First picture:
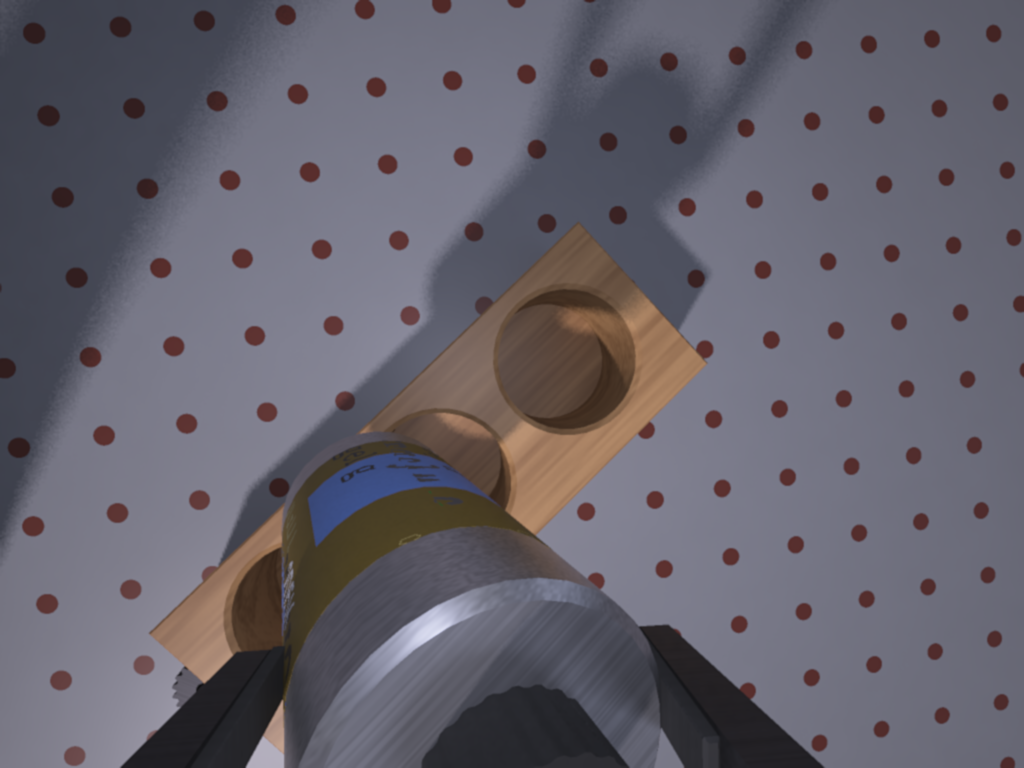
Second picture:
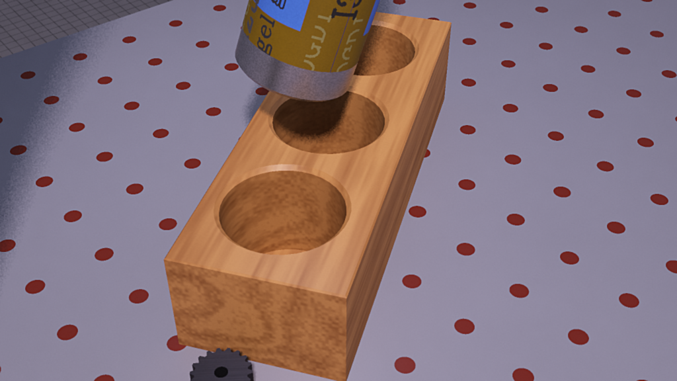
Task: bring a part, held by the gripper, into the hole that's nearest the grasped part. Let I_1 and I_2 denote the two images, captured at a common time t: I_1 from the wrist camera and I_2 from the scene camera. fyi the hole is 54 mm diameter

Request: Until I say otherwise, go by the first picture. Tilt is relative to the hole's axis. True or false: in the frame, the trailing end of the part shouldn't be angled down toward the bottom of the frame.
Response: True
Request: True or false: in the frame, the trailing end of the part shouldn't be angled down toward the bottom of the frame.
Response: True
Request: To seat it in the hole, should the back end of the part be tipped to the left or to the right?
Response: left
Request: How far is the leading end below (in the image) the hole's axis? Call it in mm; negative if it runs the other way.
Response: 1.4
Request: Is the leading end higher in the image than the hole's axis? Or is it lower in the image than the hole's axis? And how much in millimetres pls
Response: Lower, 1.4 mm
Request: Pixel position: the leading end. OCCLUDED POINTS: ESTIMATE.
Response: (373, 513)
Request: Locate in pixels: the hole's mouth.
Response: (440, 485)
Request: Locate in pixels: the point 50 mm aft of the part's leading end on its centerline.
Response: (409, 586)
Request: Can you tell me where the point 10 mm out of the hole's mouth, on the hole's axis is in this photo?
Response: (439, 491)
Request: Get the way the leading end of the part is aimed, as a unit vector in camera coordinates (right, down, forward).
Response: [-0.40, -0.10, 0.91]
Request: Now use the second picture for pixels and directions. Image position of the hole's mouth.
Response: (328, 117)
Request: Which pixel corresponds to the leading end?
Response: (291, 71)
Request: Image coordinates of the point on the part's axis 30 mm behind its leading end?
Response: (310, 11)
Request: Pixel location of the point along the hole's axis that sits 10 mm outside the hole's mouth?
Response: (328, 99)
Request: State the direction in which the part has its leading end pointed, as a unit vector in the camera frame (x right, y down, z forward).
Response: [-0.30, 0.78, 0.55]
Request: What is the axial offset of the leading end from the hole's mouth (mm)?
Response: 32.3 mm
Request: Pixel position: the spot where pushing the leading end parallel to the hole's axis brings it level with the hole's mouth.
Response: (294, 130)
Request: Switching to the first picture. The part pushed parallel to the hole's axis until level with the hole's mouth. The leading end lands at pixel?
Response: (387, 490)
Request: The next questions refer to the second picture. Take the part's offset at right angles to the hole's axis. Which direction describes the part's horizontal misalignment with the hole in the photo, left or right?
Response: Left
